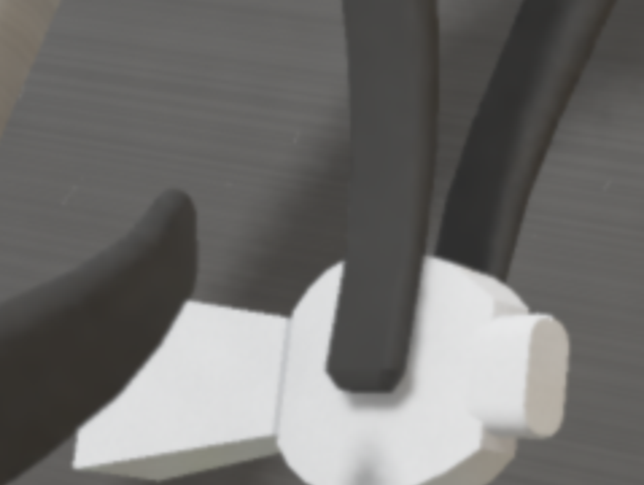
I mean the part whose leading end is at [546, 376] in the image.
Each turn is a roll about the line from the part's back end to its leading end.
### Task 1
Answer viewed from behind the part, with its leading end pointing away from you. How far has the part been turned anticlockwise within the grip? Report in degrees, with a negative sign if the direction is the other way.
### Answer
-4
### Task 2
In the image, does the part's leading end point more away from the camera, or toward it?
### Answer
toward
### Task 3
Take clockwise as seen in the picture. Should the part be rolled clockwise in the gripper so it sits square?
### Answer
yes
